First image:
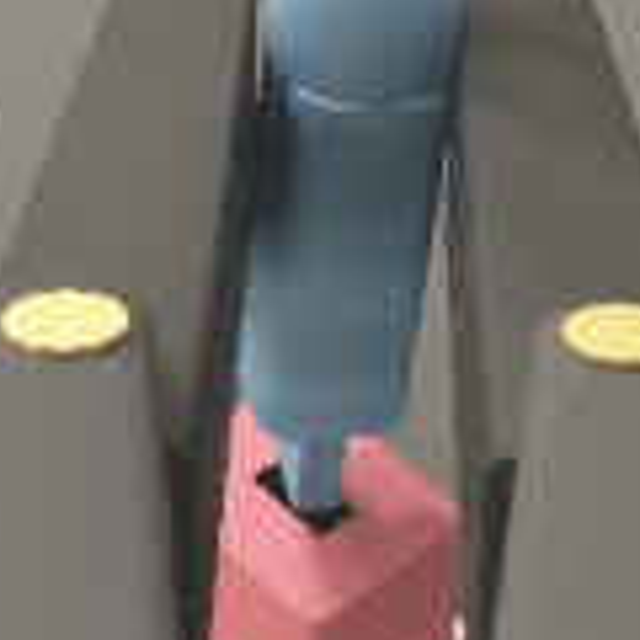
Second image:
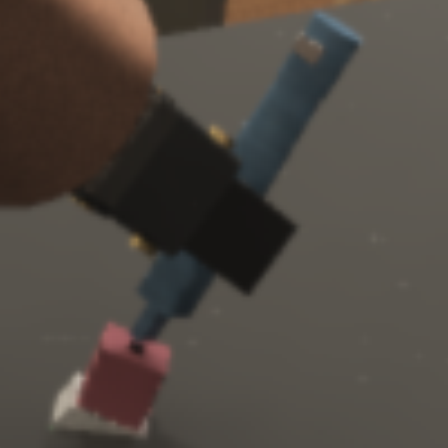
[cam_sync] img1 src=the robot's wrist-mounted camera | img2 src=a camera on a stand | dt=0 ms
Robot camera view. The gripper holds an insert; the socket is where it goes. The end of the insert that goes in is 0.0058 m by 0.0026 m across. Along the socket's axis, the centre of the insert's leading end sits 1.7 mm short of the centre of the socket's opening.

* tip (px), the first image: (304, 475)
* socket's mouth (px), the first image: (304, 495)
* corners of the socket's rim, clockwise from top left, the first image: (249, 478), (288, 452), (359, 512), (320, 539)
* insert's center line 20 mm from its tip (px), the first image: (341, 196)
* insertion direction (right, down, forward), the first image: [-0.06, 0.75, 0.66]
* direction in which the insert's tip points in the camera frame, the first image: [-0.15, 0.81, 0.57]
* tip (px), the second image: (140, 339)
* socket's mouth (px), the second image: (136, 348)
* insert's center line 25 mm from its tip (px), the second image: (217, 218)
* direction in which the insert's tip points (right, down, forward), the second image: [-0.53, 0.84, 0.09]
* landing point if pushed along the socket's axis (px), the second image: (136, 348)
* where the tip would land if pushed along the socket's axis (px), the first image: (304, 495)

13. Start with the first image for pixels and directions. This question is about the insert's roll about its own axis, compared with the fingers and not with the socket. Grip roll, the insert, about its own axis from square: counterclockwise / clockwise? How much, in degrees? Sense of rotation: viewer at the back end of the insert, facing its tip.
14.9 degrees counterclockwise

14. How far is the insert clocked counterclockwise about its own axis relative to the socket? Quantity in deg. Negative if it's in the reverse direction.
-28.6

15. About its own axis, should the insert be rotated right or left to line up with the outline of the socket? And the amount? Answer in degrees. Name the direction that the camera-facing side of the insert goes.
28.6 degrees right

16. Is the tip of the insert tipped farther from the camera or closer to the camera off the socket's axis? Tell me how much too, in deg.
6.0 degrees closer

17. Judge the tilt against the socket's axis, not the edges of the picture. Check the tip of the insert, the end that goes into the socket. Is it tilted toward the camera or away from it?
Toward the camera

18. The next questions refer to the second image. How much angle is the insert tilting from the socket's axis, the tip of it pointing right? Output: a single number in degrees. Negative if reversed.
-7.7

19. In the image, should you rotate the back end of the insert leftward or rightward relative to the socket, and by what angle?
Leftward, 7.7°
